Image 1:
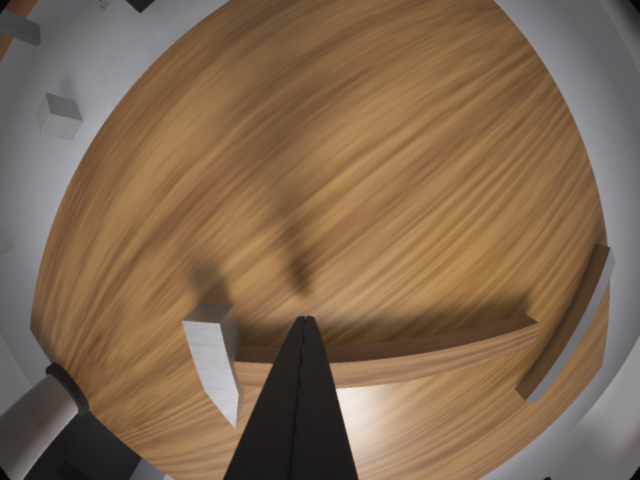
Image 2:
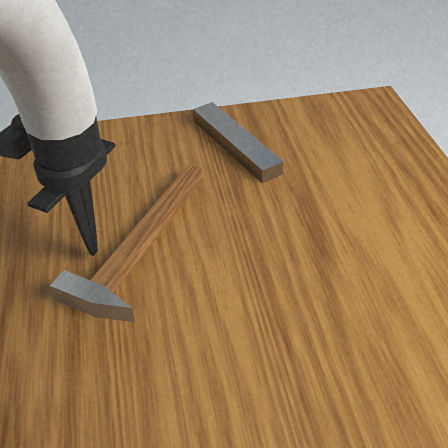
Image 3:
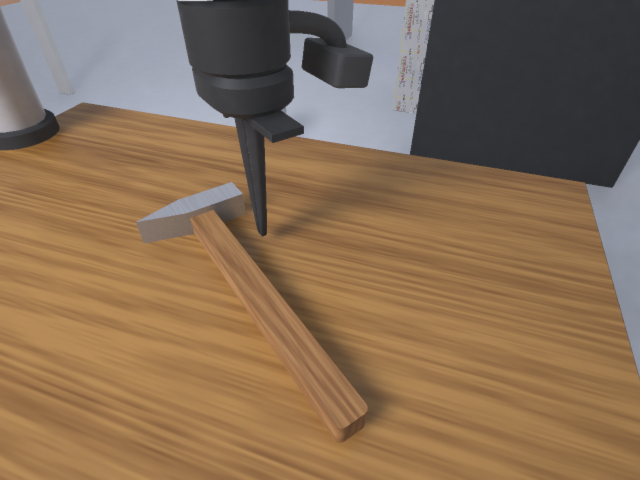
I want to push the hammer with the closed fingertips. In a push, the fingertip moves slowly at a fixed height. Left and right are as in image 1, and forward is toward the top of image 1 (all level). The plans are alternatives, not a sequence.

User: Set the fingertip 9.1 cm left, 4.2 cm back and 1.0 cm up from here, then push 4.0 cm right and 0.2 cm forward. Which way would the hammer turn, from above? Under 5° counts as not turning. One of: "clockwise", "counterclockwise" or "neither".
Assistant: neither

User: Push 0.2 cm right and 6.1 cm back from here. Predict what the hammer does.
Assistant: It slides, and turns clockwise by about 30° (seen from above).

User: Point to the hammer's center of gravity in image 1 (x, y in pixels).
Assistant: [246, 365]

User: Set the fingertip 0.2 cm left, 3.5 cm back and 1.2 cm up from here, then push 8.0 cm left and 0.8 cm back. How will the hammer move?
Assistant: It slides along with almost no turn.

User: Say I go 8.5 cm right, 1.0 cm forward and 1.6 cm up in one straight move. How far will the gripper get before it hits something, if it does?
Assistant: All the way

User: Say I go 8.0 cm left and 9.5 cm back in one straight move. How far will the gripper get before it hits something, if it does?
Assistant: About 3.3 cm

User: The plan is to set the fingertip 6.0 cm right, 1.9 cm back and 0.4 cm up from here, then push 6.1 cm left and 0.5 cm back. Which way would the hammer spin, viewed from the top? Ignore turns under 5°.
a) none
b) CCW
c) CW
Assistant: a
